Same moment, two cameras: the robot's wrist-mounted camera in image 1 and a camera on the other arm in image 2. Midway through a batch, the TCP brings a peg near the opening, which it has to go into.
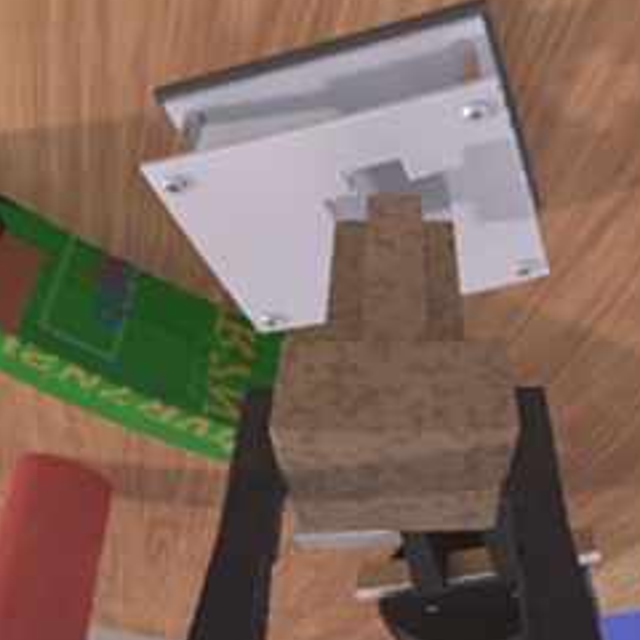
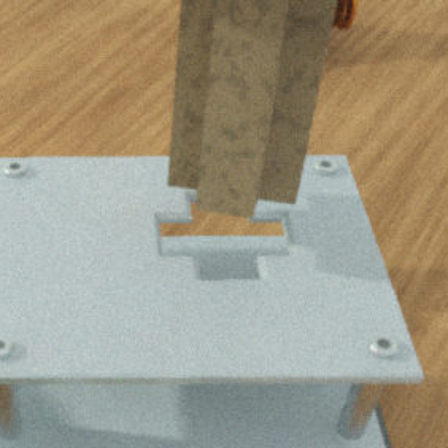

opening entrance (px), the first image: (391, 208)
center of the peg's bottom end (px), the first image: (394, 239)
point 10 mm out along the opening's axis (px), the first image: (393, 244)
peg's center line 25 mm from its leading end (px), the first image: (394, 338)
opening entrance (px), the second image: (224, 233)
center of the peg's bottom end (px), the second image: (234, 181)
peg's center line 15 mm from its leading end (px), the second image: (245, 100)
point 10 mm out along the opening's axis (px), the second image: (231, 188)
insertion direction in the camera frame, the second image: [0.01, 0.65, 0.76]
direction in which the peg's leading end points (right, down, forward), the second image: [0.01, 0.72, 0.69]
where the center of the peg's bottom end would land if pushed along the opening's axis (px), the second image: (227, 227)
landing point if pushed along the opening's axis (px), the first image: (392, 201)
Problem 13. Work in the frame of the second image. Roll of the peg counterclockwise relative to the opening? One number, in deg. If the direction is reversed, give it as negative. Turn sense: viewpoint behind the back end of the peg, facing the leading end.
-17
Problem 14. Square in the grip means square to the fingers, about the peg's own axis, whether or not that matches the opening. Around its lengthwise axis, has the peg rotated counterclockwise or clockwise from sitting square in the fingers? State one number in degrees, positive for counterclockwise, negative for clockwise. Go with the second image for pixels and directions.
0
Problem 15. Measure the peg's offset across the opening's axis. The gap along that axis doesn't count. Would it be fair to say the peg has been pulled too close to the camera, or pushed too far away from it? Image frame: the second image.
pushed
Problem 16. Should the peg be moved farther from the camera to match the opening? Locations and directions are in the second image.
No
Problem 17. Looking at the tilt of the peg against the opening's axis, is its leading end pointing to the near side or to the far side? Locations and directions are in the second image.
near side
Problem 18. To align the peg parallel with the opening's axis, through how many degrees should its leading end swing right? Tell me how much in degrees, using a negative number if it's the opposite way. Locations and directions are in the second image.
-1
